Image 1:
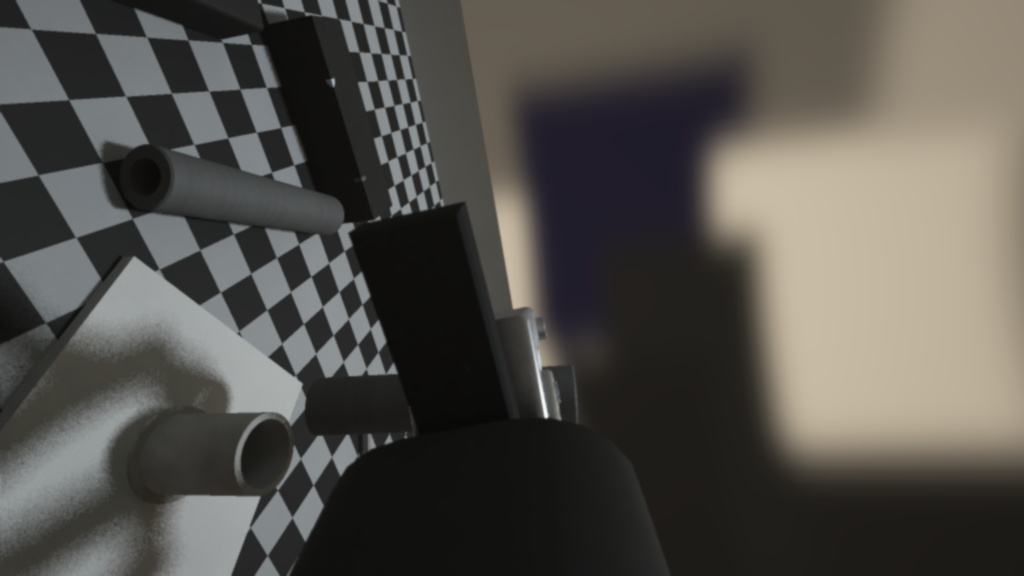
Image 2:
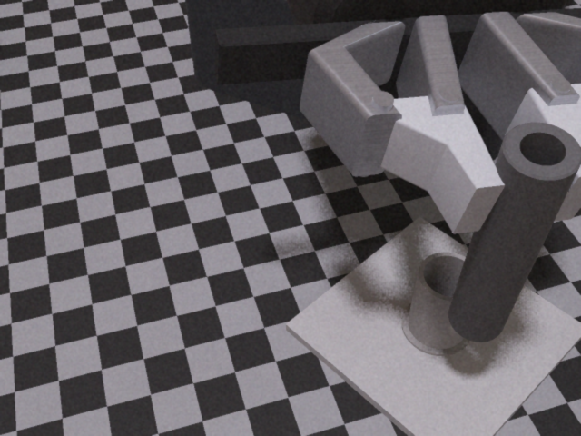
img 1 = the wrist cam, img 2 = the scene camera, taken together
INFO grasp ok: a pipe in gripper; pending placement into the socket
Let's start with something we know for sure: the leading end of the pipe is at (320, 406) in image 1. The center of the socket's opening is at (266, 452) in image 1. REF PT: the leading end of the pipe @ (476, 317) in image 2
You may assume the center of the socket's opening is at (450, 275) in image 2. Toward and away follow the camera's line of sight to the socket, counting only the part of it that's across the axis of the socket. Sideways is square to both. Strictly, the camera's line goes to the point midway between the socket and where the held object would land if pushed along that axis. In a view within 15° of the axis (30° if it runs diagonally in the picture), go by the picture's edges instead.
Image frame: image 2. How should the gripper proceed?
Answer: Swing the pipe's rear end 7° further from the camera, pivoting on its tip. Move the pipe 10.3 mm to the left and 14.4 mm further from the camera. Then guide it straight in.
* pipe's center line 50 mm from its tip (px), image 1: (501, 398)
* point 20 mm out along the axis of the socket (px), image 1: (342, 452)
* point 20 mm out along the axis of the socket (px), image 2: (462, 230)
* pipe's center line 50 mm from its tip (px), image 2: (519, 208)
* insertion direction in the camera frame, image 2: [0.01, 0.67, 0.74]
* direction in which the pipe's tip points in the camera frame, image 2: [0.04, 0.58, 0.81]
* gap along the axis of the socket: 3.2 mm
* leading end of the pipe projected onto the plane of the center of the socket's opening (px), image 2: (474, 323)
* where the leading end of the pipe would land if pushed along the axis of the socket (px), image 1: (309, 406)
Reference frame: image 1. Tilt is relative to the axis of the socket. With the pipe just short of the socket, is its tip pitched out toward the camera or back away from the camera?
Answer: Out toward the camera
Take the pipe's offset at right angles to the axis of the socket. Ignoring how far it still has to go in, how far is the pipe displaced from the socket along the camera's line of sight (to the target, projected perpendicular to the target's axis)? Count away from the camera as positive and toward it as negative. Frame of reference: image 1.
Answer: +13.8 mm
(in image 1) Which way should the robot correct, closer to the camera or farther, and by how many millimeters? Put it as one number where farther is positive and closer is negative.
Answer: -13.8 mm
